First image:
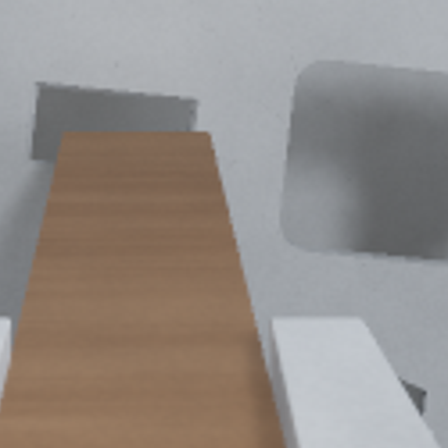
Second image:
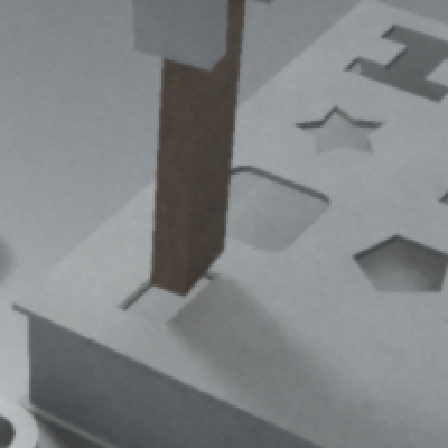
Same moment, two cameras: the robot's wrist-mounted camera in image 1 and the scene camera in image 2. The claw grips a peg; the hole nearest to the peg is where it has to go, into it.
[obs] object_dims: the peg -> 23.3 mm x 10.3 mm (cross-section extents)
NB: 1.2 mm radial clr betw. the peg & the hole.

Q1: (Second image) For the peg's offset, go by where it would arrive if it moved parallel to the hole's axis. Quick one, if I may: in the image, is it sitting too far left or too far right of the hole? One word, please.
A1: right
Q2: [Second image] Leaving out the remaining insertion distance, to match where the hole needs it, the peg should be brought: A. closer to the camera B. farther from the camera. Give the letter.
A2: A
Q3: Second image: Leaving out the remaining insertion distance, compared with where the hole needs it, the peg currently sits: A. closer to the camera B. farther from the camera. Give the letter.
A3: B
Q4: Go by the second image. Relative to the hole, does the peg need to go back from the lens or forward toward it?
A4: Forward toward the lens, 2.5 mm.
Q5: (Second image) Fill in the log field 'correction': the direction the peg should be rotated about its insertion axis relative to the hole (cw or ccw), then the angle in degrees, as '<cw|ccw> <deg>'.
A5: cw 6
